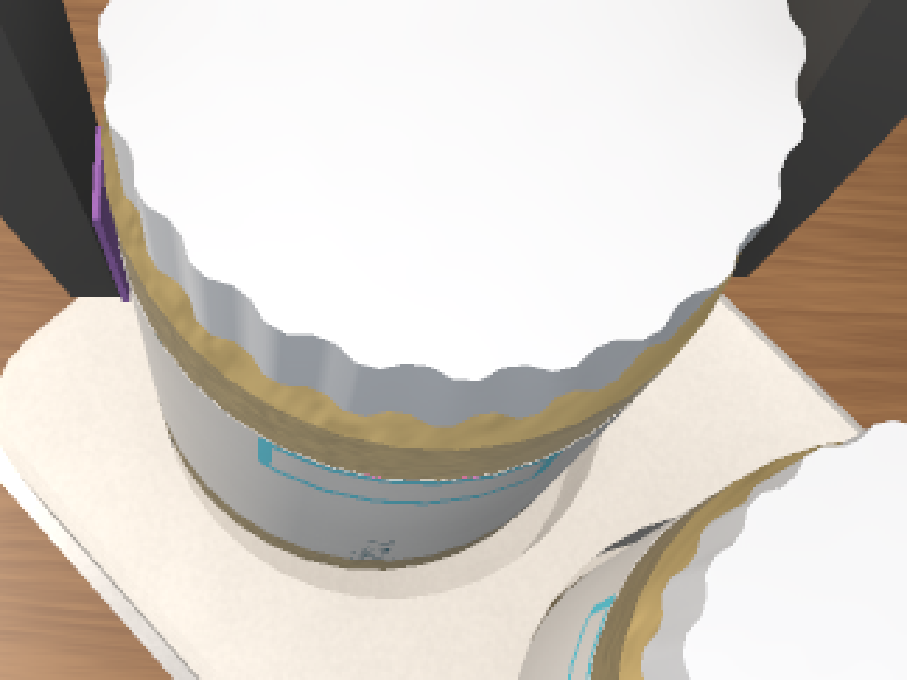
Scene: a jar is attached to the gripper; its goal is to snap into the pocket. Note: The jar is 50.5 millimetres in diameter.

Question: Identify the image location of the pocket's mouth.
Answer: [385, 373]
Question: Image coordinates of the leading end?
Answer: [369, 359]
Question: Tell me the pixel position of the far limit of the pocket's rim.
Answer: [440, 176]
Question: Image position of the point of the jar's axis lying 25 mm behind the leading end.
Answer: [388, 289]
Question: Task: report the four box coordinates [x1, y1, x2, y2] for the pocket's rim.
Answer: [161, 168, 605, 597]
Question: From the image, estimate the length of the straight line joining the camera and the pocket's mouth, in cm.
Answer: 16.8 cm
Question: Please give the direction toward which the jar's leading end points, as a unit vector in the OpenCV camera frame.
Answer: [-0.06, 0.30, 0.95]
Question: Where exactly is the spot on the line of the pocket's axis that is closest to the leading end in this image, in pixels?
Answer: [385, 372]
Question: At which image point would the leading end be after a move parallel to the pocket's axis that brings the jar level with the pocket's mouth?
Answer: [368, 360]
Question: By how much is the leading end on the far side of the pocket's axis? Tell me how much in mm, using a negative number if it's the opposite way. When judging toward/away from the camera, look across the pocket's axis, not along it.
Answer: 1
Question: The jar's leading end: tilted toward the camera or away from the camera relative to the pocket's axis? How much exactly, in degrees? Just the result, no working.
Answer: 0°
